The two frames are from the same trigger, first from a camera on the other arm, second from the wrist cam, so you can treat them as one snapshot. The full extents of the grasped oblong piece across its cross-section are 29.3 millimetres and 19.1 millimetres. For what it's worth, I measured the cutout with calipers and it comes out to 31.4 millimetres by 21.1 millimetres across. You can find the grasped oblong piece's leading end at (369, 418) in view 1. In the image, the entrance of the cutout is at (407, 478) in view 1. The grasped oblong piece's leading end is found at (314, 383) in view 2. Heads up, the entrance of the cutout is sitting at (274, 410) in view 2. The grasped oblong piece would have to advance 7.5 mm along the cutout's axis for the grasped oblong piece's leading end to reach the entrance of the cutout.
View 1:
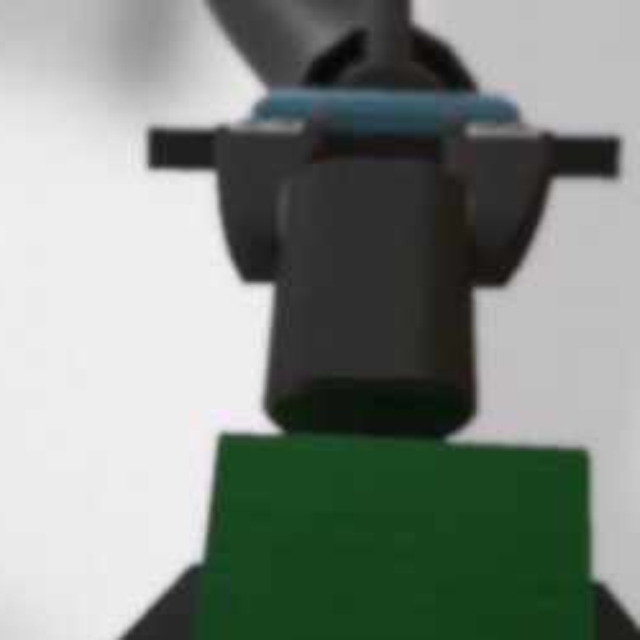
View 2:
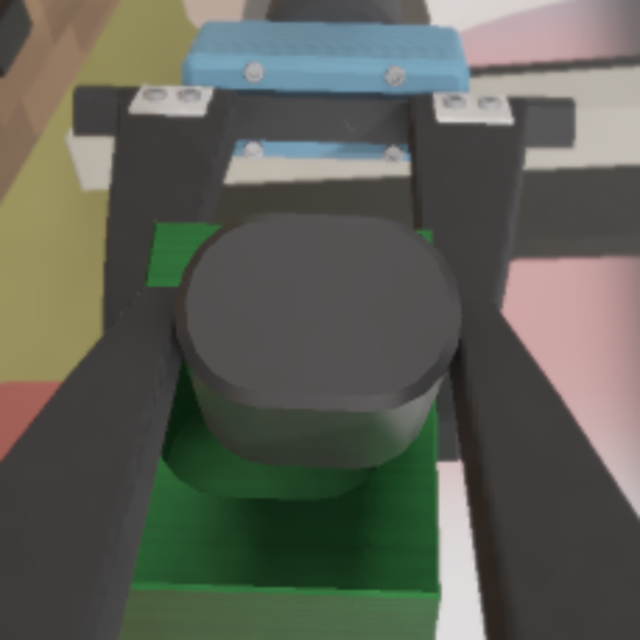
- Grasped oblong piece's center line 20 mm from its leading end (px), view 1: (374, 289)
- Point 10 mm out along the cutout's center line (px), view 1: (411, 401)
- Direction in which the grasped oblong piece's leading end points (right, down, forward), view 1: [0.01, 0.78, -0.62]
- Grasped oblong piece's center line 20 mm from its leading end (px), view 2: (316, 345)
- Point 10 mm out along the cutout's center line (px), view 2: (271, 375)
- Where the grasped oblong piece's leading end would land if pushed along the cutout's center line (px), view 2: (315, 410)
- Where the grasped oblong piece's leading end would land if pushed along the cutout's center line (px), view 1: (366, 475)
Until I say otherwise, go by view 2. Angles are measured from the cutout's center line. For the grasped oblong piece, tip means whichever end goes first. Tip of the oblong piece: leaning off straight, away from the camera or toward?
Away
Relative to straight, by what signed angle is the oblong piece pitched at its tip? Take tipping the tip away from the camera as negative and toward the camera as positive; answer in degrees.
-13°
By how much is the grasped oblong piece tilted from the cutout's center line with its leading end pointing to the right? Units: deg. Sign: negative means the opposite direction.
-1
